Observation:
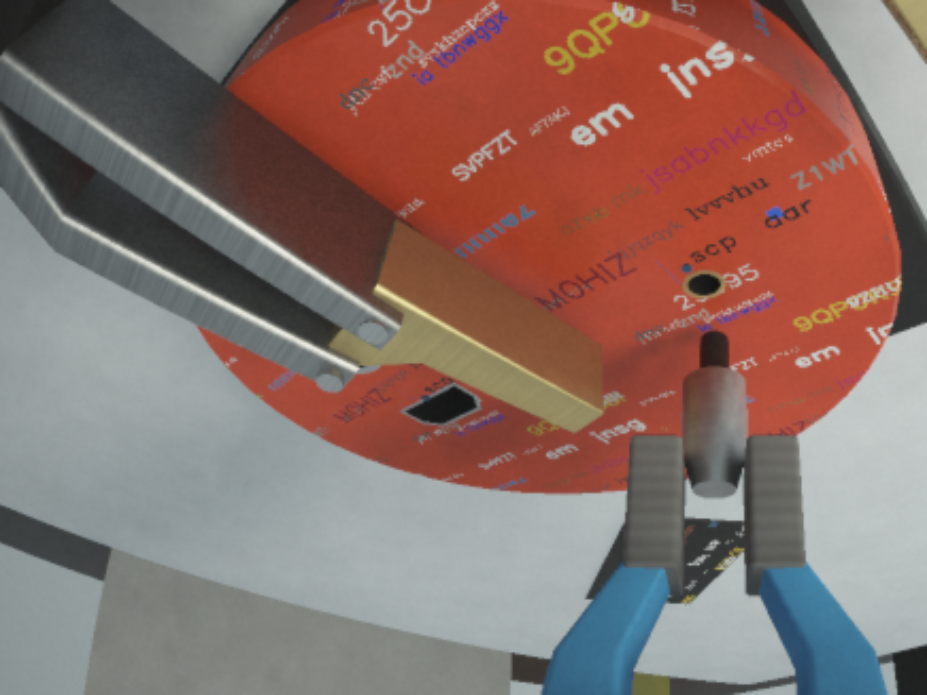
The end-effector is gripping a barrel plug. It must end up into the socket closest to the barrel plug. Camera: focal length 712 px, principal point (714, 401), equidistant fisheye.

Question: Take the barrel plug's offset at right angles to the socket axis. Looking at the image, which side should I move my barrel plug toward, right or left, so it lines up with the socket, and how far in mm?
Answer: Left, 1.3 mm

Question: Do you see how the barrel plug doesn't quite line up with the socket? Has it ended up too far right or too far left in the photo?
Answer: It's ended up too far right.

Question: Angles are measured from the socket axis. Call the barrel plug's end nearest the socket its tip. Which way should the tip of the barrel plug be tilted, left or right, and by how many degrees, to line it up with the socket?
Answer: Left, 3 degrees

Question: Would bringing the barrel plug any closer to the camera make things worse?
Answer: No
